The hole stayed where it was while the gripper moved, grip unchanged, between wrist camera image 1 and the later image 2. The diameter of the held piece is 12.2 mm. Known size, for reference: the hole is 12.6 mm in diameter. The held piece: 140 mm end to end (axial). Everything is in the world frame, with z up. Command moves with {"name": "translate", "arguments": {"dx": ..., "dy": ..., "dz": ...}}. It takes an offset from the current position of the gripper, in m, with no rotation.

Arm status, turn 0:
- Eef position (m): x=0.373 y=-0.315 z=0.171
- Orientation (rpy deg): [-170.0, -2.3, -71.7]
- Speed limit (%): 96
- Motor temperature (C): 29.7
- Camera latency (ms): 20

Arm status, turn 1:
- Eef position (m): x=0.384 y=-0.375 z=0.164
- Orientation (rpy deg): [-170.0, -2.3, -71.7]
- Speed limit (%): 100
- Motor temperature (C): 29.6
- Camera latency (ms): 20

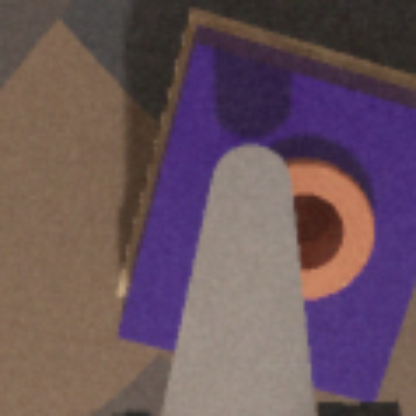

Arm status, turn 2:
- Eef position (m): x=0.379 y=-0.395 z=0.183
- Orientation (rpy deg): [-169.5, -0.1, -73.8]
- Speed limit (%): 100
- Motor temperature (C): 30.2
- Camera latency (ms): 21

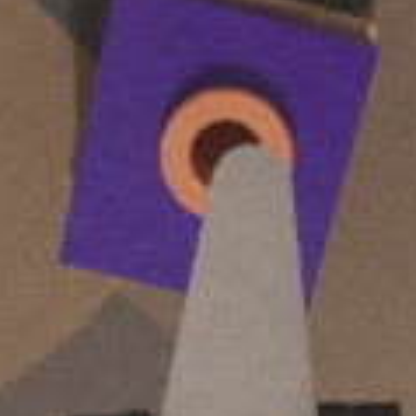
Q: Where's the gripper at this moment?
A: x=0.379 y=-0.395 z=0.183
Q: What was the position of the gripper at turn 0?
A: x=0.373 y=-0.315 z=0.171
